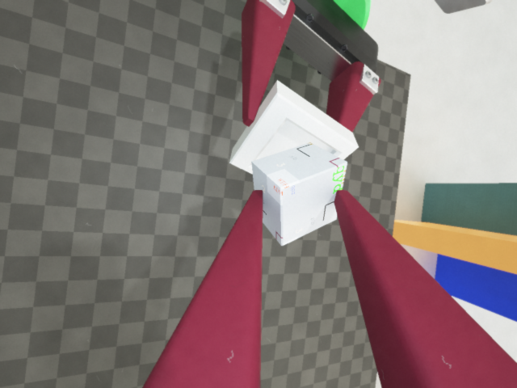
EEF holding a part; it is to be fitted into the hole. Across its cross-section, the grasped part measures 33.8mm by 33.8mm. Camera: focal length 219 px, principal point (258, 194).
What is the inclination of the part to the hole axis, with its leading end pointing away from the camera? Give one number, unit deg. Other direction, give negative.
8

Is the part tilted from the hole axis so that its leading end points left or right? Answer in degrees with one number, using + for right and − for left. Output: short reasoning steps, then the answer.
Leading end at (281, 179)
20 mm back along its center line: (305, 199)
If it were straight, that would be at (282, 209)
The difference has a component of 22.9 px right
At about 2.15 px/mm, that's 22.9 / 2.15 = 10.7 mm
Its rear end leans asin(10.7 / 20) = 32° that way, so its leading end points left
Answer: -32

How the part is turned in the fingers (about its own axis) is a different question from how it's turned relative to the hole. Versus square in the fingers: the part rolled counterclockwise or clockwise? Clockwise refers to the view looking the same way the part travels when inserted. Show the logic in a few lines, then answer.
Across its leading end, its midline runs from (254, 189) to (306, 170)
Square in the fingers, that would run from (254, 188) to (306, 172)
So it's rolled about 4° counterclockwise
Answer: Counterclockwise

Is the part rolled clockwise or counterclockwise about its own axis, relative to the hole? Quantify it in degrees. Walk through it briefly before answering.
Across its leading end, its midline runs from (254, 189) to (306, 170)
Matched to the hole, that would run from (258, 173) to (301, 185)
So it's rolled about 34° counterclockwise
Answer: 34° counterclockwise

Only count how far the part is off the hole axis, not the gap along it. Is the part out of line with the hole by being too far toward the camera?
Yes

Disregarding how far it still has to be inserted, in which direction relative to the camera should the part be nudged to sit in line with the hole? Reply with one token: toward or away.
away

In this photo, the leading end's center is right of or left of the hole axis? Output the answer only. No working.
Left

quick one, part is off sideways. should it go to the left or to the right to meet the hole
to the right

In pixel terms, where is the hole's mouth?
(293, 160)

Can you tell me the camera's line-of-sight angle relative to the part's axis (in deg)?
45

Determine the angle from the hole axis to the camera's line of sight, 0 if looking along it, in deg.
39

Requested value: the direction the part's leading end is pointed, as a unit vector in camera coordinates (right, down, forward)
[-0.47, -0.51, 0.73]

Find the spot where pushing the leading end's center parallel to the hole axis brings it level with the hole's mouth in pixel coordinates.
(281, 154)
